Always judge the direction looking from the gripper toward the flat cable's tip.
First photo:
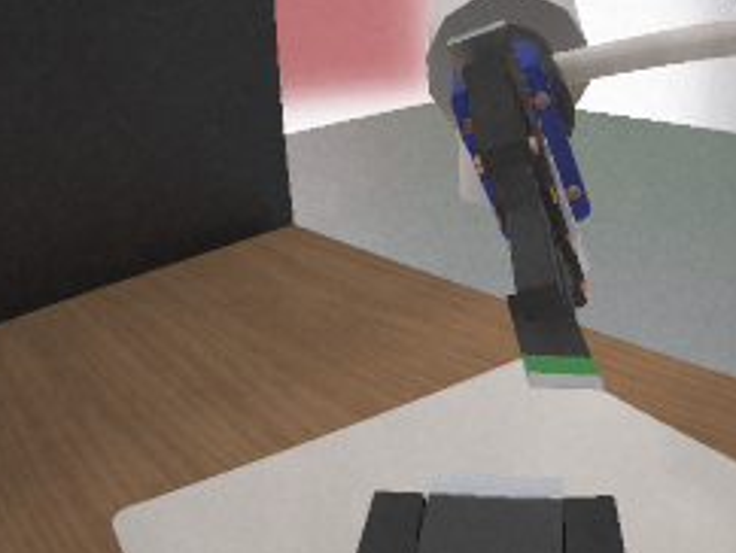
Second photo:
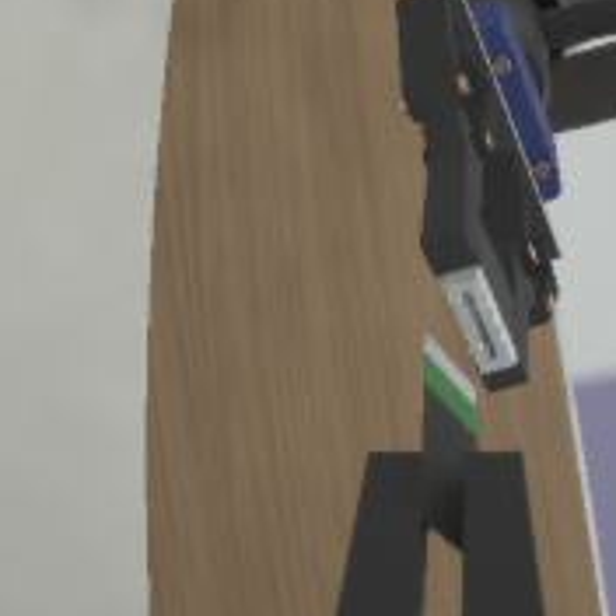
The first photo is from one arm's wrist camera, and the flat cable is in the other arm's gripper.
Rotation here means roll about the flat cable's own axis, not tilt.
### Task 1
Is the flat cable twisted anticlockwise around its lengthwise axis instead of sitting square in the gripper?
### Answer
yes
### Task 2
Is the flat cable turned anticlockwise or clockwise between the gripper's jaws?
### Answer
anticlockwise
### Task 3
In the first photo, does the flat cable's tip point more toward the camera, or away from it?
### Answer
toward
